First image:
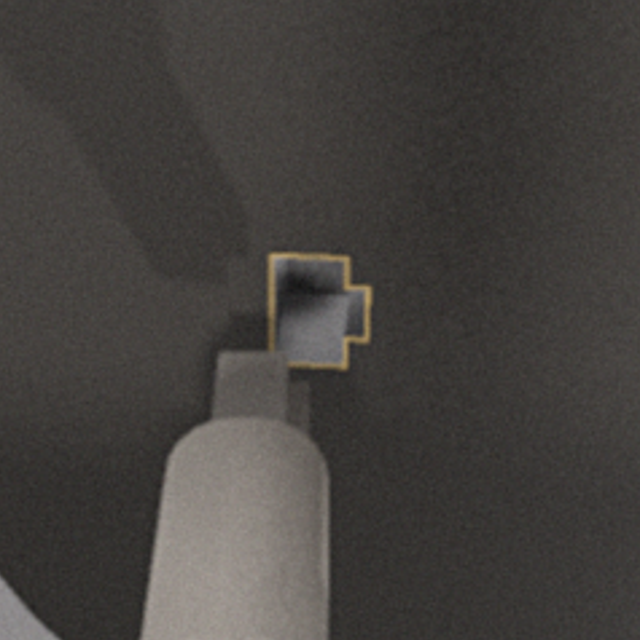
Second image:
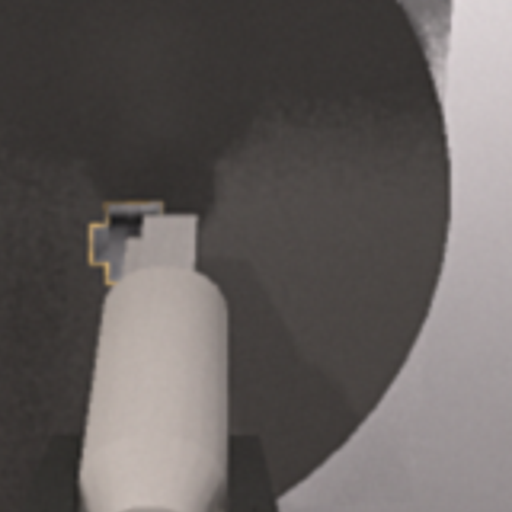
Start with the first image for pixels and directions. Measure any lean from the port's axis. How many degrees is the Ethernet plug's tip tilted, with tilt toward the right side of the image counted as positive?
-4°

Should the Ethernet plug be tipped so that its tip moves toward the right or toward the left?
Its tip should move toward the right.

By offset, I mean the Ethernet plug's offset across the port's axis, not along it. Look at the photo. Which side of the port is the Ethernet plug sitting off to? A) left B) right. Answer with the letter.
A

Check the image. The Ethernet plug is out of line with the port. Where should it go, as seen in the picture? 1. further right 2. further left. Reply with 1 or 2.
1

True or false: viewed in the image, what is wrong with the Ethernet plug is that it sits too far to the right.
False

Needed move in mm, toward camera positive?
5 mm
